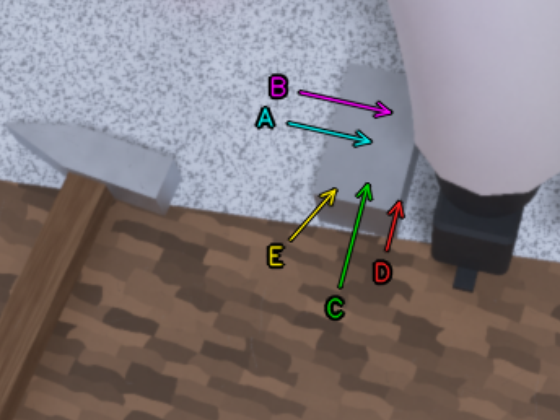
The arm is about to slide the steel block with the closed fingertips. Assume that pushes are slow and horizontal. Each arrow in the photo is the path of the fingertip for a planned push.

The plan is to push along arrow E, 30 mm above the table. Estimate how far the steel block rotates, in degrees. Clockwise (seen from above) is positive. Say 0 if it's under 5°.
0
